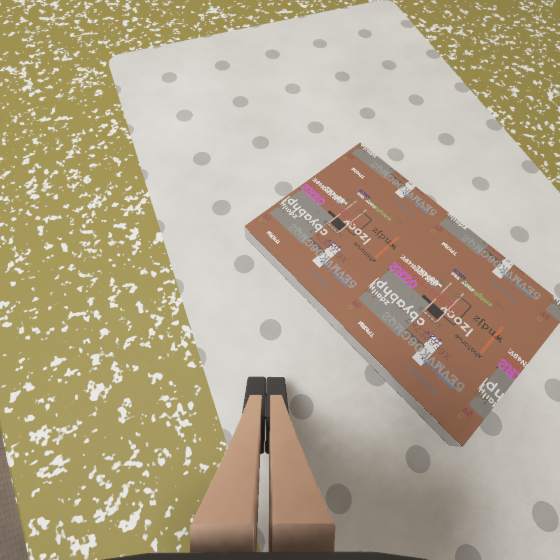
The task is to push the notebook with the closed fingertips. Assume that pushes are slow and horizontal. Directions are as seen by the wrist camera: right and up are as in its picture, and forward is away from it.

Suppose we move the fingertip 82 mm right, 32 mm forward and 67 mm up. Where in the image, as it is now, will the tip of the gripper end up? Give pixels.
[412, 256]

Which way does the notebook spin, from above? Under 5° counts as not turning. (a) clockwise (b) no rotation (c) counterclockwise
b

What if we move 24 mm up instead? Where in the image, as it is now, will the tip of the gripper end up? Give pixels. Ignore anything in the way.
[266, 342]

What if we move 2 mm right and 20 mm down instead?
[269, 434]

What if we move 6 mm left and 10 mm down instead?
[253, 413]
